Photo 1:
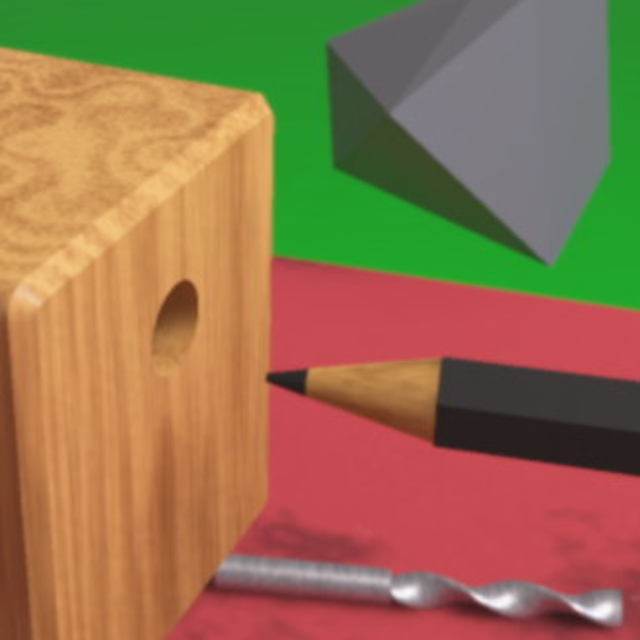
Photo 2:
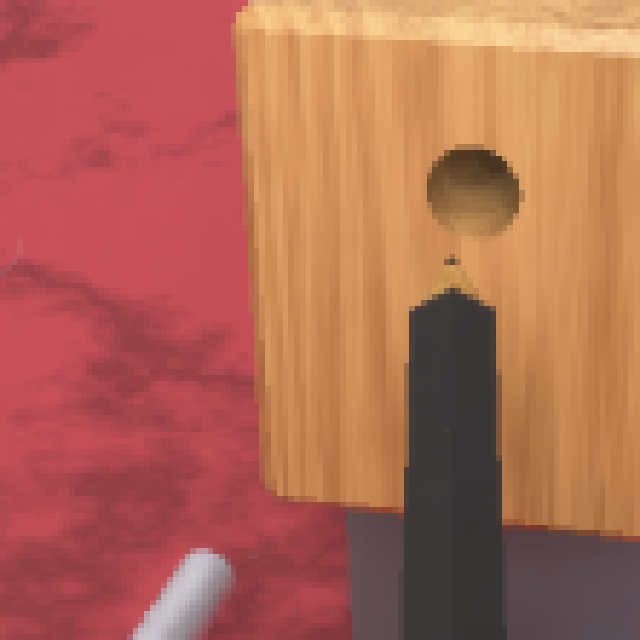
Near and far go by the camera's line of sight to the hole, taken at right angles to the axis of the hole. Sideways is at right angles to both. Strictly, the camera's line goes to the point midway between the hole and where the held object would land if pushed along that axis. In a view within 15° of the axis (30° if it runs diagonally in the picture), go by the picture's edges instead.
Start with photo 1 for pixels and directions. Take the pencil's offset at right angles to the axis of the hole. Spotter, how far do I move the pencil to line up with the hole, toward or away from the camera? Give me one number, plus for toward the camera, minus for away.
+1.8 mm
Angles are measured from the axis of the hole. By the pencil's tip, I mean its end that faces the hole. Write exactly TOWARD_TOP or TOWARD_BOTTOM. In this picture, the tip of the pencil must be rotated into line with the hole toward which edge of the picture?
TOWARD_TOP
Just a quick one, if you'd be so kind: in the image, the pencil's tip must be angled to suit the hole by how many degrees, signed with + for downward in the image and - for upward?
-8°
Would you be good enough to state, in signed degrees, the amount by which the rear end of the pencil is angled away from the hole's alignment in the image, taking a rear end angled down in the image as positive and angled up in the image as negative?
-8°
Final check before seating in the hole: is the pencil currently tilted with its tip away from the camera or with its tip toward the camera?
It is tilted with its tip 11° toward the camera.
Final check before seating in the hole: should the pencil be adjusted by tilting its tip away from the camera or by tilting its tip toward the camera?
It should be adjusted by tilting its tip 11° away from the camera.
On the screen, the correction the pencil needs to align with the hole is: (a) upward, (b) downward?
(a) upward
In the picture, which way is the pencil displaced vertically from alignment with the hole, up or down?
Down
